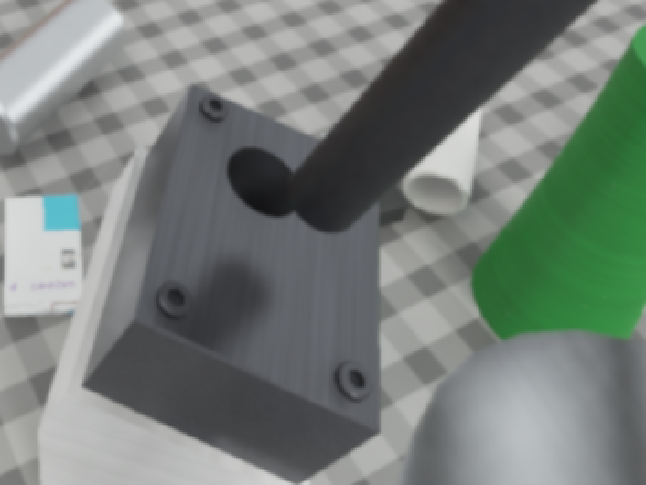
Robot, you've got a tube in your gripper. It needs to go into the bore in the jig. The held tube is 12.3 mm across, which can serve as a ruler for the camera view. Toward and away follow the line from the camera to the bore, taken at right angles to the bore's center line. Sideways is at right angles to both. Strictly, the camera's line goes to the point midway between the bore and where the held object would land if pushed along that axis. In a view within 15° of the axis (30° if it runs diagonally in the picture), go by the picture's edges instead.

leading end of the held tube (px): (322, 198)
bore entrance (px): (263, 181)
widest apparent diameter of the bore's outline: 85 px
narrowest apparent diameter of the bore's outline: 57 px
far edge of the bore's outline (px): (282, 160)
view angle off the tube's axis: 37 degrees
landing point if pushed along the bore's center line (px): (280, 244)
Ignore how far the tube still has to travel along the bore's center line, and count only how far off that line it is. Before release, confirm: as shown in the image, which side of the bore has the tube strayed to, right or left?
Right
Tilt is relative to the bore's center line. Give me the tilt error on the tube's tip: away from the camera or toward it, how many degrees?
Away from the camera, 9°
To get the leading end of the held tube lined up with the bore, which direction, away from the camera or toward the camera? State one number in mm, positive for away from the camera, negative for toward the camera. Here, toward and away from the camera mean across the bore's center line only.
9.3
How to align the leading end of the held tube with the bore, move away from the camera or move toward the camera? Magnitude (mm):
away, 9.3 mm
